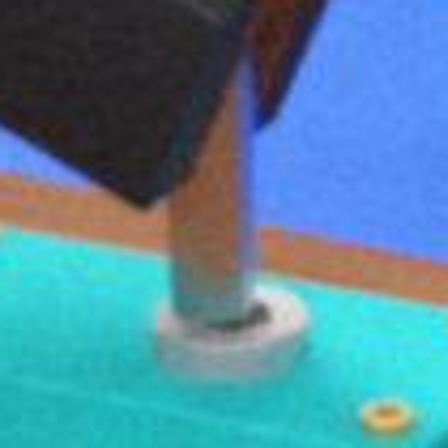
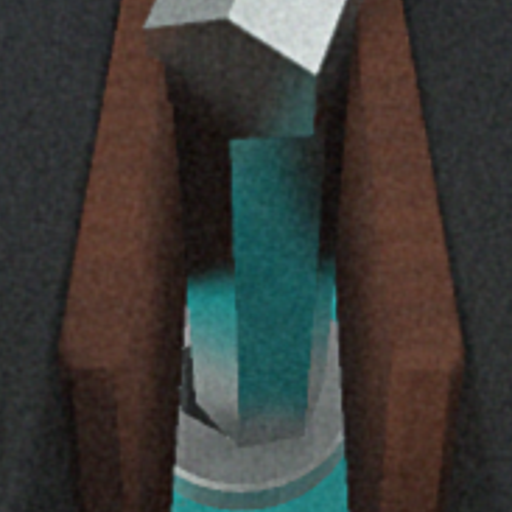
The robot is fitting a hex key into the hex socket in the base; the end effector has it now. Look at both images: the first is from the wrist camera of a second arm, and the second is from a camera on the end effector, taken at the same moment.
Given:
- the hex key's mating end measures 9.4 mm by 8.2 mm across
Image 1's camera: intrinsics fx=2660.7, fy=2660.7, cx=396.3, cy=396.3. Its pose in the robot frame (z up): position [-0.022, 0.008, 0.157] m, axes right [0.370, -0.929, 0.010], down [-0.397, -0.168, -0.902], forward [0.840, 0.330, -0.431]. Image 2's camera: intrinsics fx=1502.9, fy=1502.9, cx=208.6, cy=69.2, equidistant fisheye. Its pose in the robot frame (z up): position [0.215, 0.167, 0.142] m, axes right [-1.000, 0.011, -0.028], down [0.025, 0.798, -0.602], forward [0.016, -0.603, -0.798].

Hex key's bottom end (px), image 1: [213, 311]
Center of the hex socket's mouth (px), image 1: [230, 313]
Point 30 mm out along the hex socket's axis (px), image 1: [225, 45]
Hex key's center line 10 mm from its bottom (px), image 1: [211, 224]
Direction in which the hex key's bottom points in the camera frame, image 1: [-0.01, 0.90, 0.43]
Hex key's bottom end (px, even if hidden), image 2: [260, 394]
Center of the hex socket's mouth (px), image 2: [241, 380]
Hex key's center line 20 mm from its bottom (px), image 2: [261, 256]
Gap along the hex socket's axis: 0.5 mm
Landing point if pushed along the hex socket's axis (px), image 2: [260, 397]
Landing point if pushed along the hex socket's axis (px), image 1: [213, 316]
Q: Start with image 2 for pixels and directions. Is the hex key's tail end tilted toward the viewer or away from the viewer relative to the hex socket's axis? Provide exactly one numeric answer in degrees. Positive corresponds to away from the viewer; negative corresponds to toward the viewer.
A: 0
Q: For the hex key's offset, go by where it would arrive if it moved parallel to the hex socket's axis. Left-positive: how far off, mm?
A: -1.4 mm
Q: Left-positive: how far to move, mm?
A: 1.4 mm
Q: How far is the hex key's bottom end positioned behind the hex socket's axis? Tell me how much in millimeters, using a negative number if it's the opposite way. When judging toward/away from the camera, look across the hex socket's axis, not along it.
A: -1.4
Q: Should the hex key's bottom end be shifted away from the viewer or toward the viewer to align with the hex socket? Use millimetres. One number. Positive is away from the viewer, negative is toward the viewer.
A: +1.4
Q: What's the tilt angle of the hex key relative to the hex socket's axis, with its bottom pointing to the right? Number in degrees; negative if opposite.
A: 0
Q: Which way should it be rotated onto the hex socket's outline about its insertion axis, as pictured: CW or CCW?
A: CCW
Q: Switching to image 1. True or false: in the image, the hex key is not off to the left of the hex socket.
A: False
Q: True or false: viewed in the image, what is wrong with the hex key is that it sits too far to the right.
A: False
